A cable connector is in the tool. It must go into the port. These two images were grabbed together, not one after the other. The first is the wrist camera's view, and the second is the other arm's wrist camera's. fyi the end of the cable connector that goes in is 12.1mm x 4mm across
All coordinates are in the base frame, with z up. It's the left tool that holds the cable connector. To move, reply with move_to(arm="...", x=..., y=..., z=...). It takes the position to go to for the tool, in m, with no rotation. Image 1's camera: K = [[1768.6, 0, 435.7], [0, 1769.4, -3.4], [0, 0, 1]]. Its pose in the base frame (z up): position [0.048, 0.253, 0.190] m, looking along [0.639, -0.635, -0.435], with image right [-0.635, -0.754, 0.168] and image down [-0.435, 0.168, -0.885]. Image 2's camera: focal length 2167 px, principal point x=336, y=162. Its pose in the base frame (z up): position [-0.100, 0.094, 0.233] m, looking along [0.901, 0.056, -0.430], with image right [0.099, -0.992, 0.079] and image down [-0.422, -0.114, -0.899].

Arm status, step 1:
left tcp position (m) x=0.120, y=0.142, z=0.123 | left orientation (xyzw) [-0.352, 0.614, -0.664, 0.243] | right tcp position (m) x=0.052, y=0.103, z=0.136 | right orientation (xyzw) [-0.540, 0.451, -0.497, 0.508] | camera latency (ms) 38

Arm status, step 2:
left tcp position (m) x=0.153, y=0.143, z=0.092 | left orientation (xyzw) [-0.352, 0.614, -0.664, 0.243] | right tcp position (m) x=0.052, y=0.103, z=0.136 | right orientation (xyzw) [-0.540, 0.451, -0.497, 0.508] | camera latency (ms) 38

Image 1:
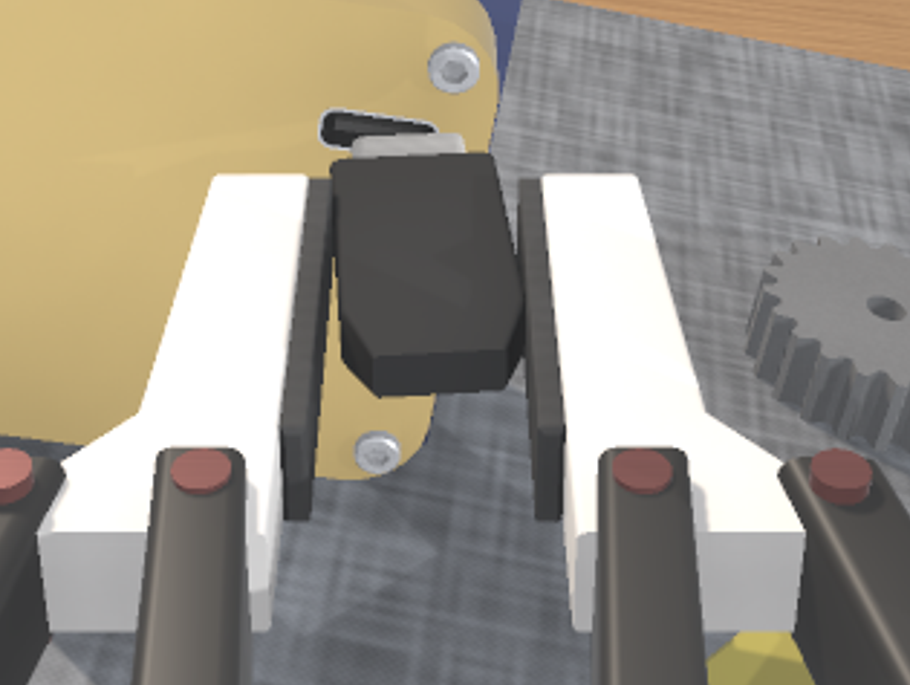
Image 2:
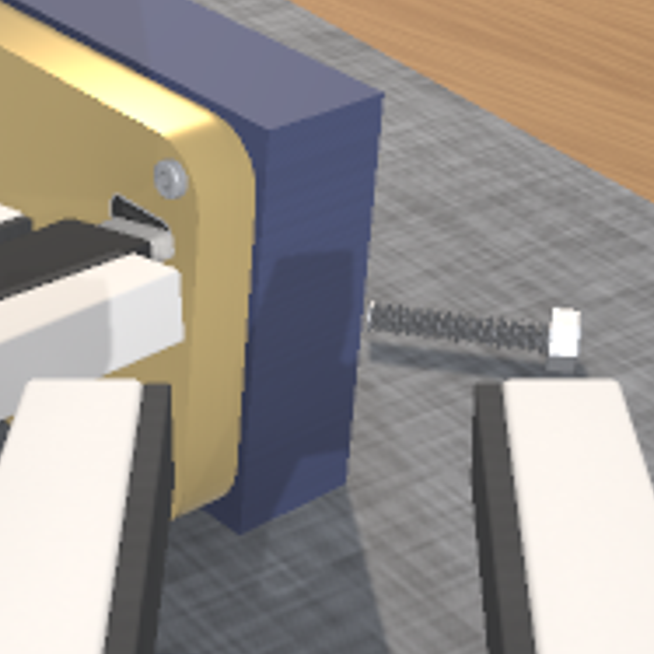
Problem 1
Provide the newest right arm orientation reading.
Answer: [-0.540, 0.451, -0.497, 0.508]

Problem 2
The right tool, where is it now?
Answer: x=0.052, y=0.103, z=0.136

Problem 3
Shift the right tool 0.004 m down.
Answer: move_to(arm="right", x=0.052, y=0.103, z=0.132)
